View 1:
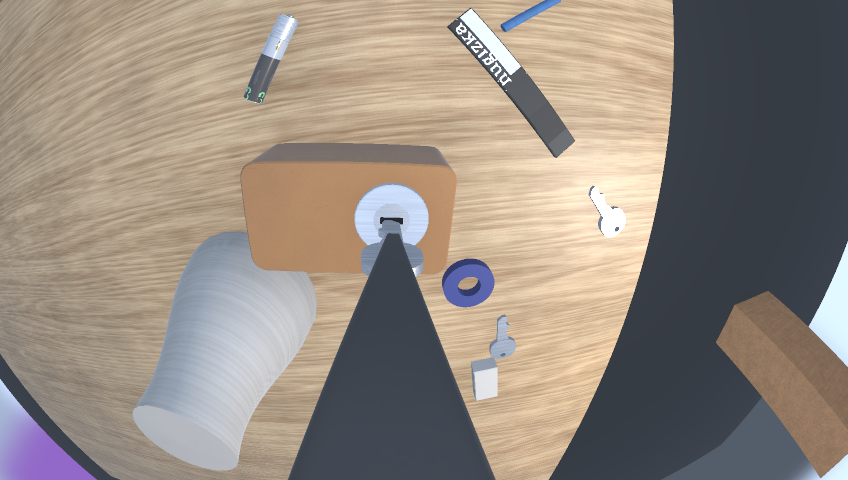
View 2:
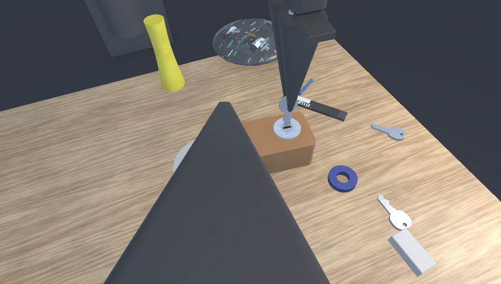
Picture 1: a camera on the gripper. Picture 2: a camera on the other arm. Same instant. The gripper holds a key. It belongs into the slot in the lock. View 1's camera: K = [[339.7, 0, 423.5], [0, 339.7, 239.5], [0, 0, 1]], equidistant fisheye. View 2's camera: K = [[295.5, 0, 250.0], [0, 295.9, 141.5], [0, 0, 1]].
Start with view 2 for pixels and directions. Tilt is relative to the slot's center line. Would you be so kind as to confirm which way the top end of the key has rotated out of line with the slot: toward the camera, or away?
Away

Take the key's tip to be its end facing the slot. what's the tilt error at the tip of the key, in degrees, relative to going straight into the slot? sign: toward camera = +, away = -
+3°

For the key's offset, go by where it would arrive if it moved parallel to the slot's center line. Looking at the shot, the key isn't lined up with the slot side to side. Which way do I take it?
Right

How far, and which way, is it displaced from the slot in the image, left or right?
1 mm left
